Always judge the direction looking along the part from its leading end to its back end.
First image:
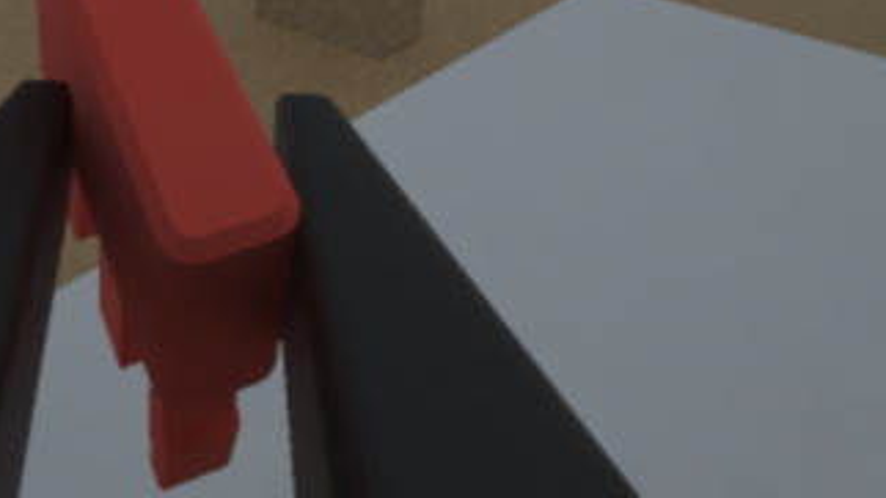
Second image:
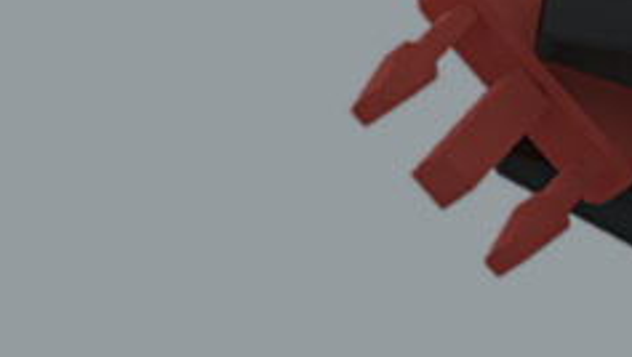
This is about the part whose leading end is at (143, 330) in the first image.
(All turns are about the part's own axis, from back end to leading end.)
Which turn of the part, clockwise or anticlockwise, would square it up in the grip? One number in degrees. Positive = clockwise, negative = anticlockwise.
-22.9
